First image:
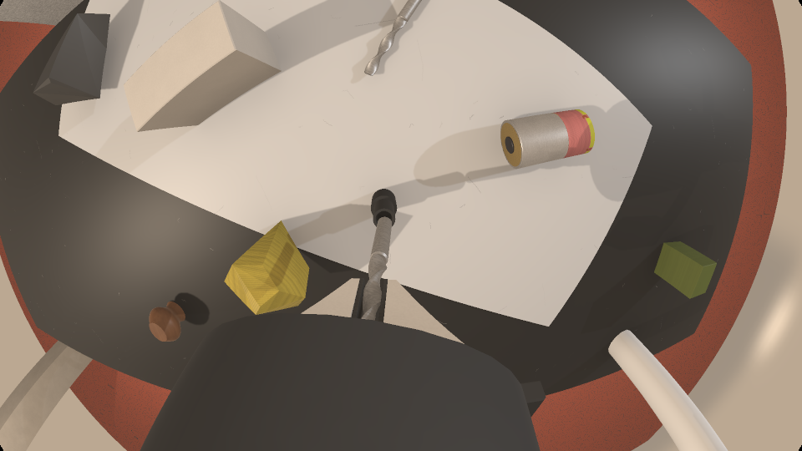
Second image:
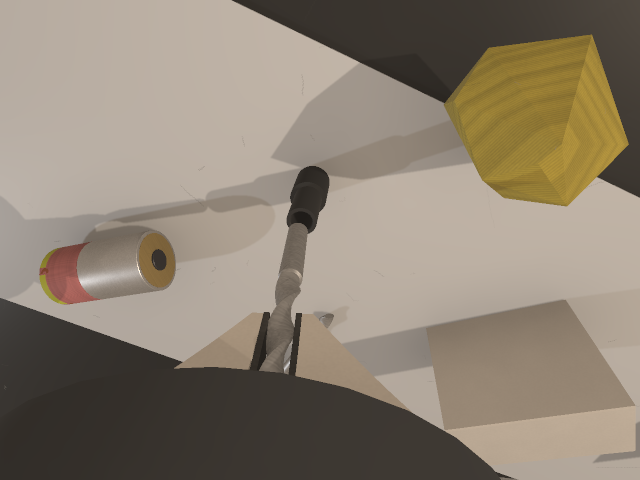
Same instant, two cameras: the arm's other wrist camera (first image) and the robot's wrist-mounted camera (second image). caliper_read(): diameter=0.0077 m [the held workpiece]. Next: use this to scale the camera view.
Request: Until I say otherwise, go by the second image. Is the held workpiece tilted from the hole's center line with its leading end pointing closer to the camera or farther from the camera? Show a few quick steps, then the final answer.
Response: If it were straight, the held workpiece would be seen about 32° from end-on
It's seen about 25° from end-on
Its back end leans 32 - 25 = 7° closer to the camera, so its leading end points farther from the camera
=> Farther

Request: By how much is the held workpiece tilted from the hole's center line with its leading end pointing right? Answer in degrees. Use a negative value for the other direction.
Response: -3
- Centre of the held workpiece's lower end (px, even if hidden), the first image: (384, 222)
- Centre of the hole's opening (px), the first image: (384, 219)
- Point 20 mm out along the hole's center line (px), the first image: (384, 232)
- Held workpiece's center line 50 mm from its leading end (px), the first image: (375, 279)
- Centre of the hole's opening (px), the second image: (301, 221)
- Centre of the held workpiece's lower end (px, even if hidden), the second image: (298, 230)
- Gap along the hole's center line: 6.8 mm
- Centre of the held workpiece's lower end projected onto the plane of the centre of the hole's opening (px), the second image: (300, 222)
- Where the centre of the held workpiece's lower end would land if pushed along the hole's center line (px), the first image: (384, 218)

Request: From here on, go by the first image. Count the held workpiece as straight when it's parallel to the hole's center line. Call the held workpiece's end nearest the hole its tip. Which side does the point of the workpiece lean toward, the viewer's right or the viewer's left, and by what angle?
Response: The viewer's right, 5°

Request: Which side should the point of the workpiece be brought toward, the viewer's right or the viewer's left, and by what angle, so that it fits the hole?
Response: The viewer's left, 5°
